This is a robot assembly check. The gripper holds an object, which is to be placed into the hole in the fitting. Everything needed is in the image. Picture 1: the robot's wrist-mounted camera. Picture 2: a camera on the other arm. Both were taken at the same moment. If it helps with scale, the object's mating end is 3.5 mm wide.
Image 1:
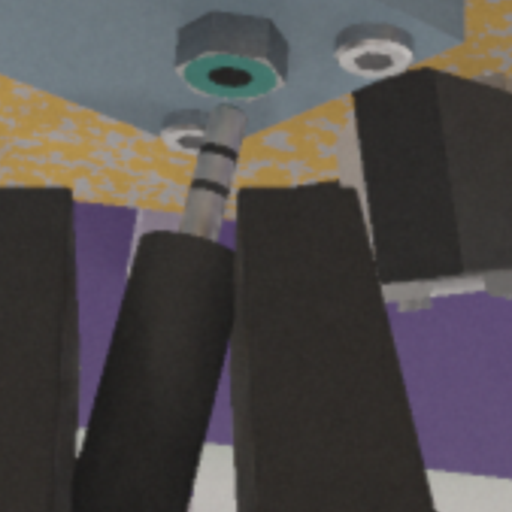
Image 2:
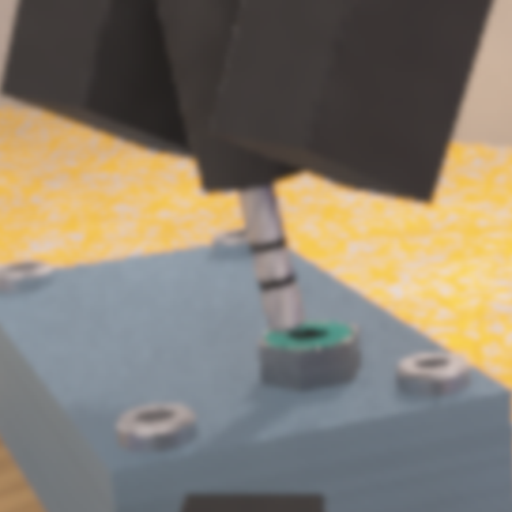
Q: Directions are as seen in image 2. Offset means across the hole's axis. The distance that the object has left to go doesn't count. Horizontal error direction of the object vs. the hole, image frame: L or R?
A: L
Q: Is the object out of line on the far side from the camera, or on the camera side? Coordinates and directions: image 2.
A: On the camera side, 3.0 mm.
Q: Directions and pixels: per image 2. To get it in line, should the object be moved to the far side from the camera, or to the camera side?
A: To the far side from the camera, 3.0 mm.
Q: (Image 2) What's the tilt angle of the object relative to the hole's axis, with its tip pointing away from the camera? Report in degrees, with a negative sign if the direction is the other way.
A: -5
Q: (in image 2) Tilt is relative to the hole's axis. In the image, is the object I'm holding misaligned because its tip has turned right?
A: Yes
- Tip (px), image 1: [230, 110]
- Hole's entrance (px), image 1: [230, 76]
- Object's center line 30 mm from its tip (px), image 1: [145, 434]
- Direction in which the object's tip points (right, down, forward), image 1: [0.25, -0.87, 0.43]
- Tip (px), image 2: [288, 329]
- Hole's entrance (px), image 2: [308, 334]
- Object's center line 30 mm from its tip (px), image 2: [214, 5]
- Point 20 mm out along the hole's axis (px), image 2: [290, 124]
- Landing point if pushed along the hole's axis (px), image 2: [289, 345]
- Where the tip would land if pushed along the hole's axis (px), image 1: [231, 94]
